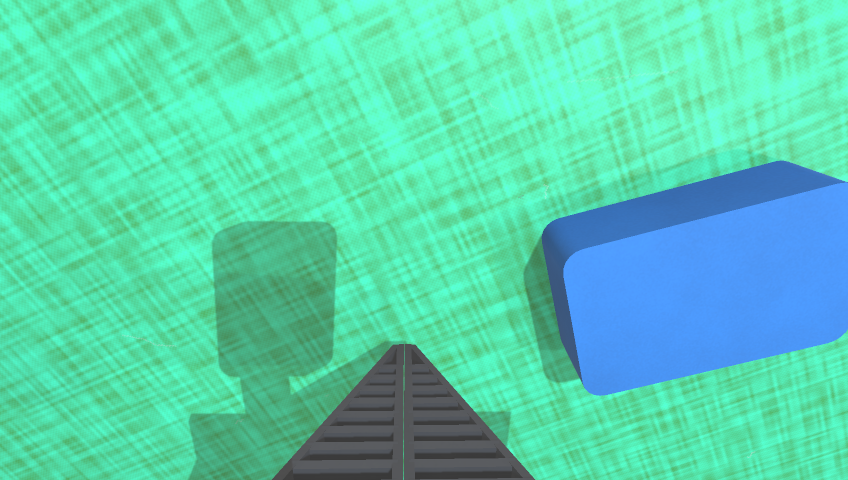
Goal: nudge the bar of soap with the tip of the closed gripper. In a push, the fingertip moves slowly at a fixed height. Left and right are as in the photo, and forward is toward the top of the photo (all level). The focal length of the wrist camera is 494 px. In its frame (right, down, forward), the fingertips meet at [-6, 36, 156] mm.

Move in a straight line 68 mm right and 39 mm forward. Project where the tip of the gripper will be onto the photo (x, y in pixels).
[636, 236]

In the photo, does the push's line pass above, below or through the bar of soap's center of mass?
Above it

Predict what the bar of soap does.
It slides, and turns clockwise by about 25° (seen from above).
